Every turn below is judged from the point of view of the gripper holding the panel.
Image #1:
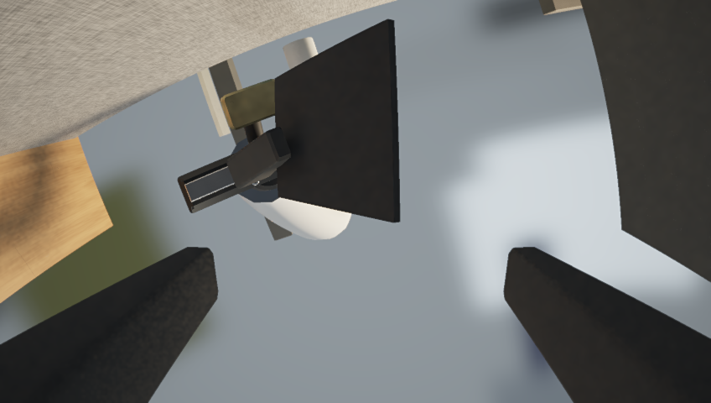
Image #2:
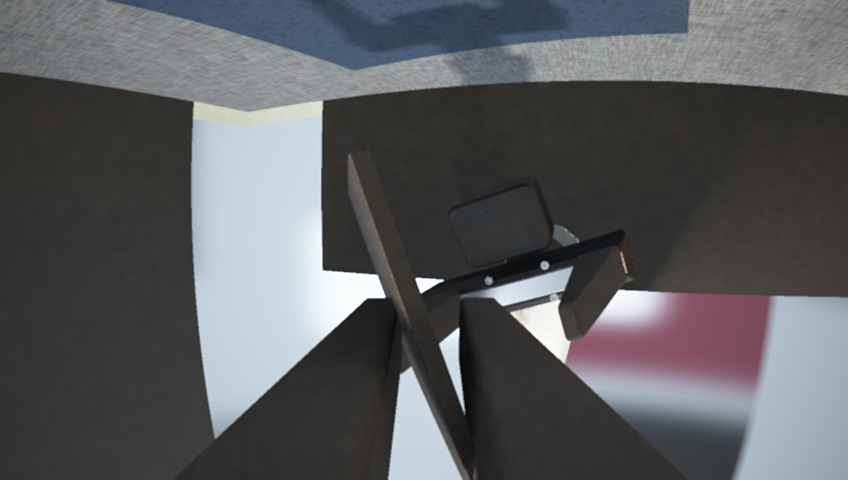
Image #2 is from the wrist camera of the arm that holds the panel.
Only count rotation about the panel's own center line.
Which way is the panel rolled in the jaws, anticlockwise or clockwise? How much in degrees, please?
Anticlockwise, 19°
